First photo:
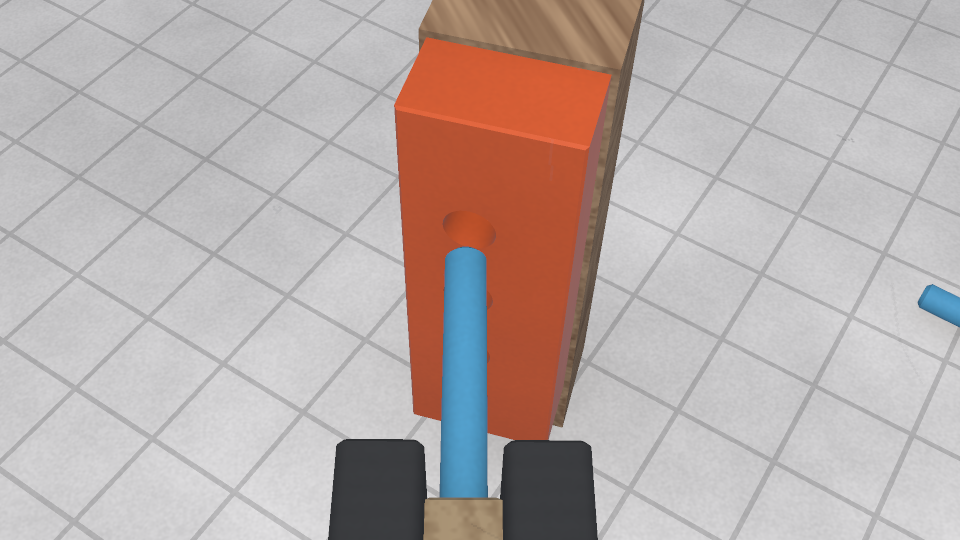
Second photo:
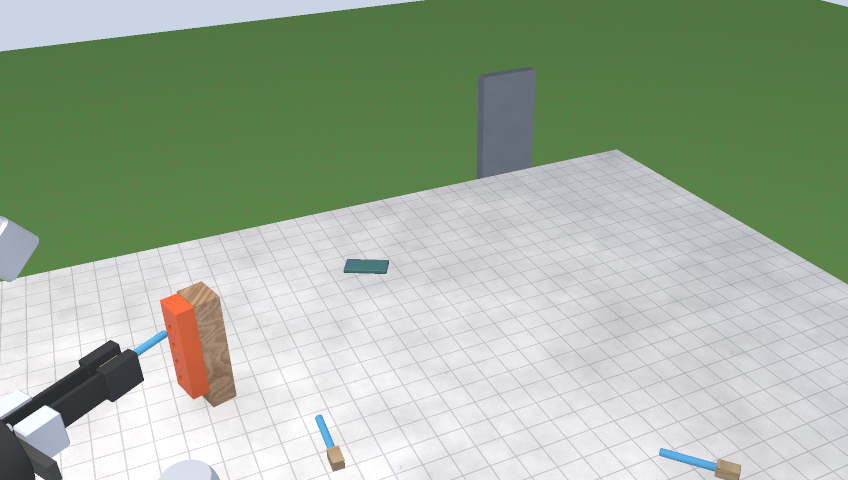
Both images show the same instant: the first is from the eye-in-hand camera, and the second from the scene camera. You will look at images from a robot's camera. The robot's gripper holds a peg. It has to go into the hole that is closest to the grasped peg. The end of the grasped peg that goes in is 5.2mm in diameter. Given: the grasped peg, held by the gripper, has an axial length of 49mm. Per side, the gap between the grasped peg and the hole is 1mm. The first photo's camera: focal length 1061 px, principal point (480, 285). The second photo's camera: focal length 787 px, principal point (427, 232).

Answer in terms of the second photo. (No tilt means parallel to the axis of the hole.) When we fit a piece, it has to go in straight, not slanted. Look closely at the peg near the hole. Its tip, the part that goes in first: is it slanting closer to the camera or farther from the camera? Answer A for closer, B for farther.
B

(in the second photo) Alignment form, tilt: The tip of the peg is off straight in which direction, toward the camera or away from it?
The tip is off straight by 12° away from the camera.

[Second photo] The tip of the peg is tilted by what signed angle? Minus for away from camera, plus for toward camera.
-12°

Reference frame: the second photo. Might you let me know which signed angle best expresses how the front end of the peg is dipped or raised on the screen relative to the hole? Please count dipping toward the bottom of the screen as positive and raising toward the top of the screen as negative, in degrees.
-10°

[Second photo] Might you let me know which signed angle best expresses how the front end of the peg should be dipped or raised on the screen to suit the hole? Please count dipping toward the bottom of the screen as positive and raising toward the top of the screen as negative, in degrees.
+10°

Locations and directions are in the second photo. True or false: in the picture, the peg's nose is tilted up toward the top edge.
True
